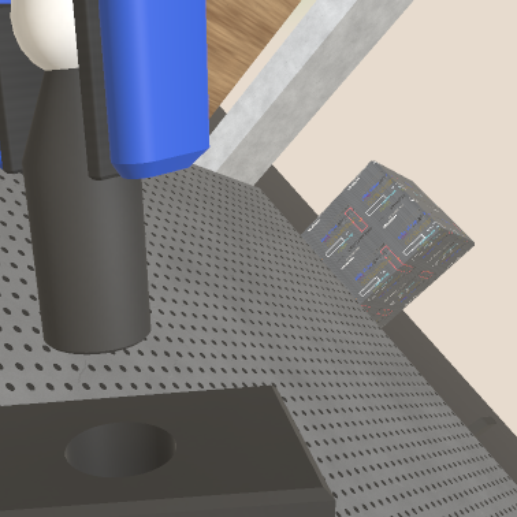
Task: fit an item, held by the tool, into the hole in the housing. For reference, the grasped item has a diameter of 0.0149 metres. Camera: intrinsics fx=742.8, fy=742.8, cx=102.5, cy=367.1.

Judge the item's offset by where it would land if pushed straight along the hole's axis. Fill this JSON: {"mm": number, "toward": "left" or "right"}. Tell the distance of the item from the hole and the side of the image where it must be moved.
{"mm": 1.9, "toward": "right"}

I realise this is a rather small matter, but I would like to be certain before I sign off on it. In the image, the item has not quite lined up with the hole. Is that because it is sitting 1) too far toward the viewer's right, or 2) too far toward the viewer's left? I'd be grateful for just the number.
2

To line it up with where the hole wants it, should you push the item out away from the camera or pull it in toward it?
Push out

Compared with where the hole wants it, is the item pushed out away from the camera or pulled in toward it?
Pulled in
